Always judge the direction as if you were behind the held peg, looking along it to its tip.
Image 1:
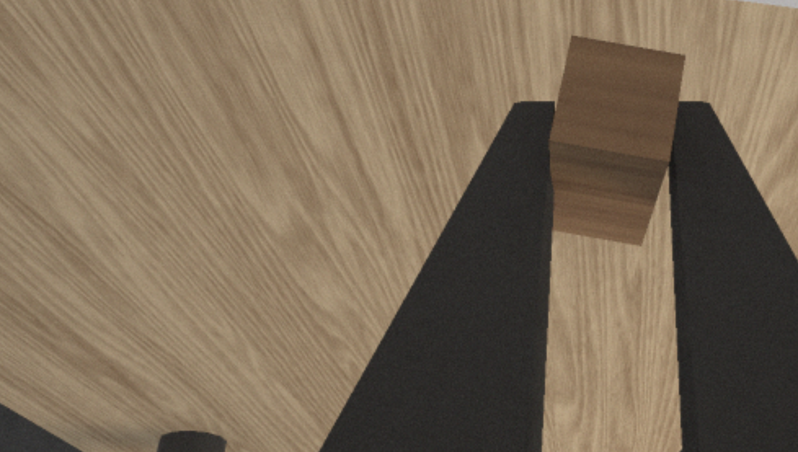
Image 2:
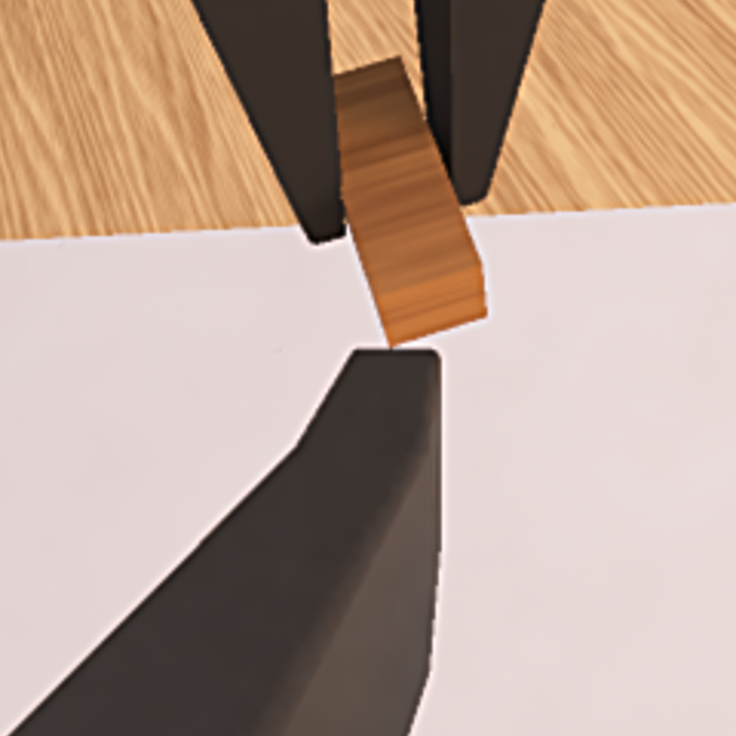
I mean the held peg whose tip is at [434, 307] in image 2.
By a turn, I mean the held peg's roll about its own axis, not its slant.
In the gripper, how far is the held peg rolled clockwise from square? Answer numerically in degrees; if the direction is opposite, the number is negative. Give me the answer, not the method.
+10
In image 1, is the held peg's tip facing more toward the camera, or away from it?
away
